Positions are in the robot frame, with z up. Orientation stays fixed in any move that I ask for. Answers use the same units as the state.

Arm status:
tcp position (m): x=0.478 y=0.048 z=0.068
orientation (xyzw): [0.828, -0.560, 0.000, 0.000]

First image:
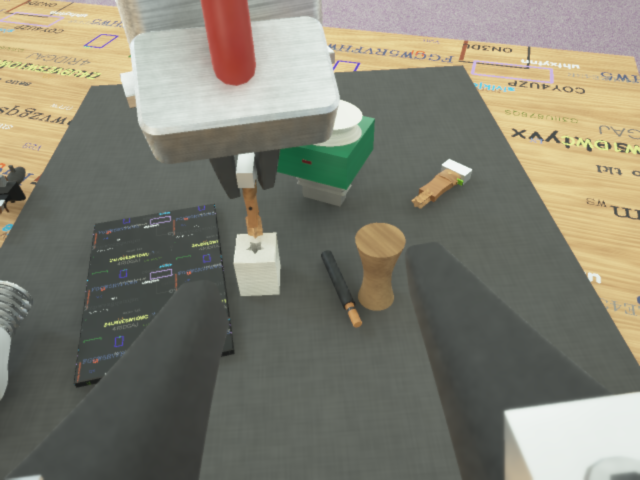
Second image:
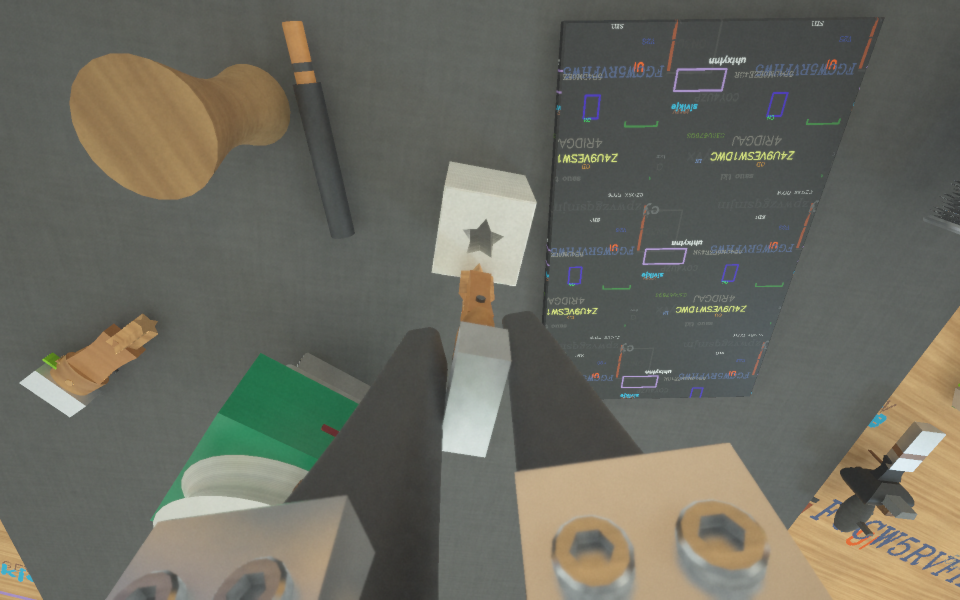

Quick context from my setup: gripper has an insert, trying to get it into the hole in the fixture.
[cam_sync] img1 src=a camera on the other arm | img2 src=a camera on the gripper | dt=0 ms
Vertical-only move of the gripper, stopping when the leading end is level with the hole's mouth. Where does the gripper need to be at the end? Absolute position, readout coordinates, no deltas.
x=0.478 y=0.048 z=0.068
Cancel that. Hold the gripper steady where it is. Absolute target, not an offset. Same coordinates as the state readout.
x=0.478 y=0.048 z=0.068
